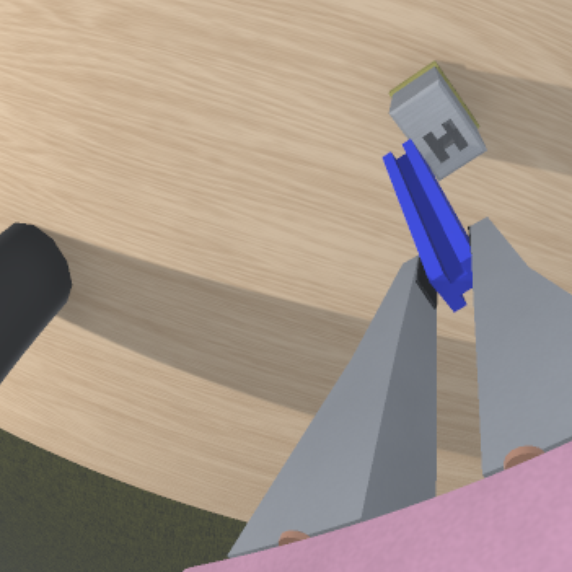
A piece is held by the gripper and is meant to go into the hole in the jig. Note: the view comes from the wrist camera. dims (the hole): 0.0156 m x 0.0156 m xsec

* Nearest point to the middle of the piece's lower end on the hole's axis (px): (446, 145)
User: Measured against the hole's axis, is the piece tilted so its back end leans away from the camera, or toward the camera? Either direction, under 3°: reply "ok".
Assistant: Away
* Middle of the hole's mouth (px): (445, 141)
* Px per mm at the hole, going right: 2.2
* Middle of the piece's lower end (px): (405, 160)
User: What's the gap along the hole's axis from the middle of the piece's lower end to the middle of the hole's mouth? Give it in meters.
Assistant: Unclear at this size: probably 0.000 to 0.012 m. A closer look would settle it.
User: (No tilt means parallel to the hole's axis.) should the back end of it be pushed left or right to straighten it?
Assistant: left
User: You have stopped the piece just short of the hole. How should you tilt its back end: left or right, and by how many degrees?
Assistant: Left, 11°
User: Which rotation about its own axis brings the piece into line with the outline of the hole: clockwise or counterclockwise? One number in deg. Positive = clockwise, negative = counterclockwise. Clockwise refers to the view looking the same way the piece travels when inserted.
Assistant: -3
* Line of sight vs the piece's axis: 25°
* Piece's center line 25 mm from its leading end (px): (416, 183)
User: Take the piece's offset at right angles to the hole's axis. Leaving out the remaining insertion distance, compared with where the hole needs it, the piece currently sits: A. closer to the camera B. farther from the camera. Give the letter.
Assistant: B
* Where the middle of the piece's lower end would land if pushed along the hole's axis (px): (405, 155)
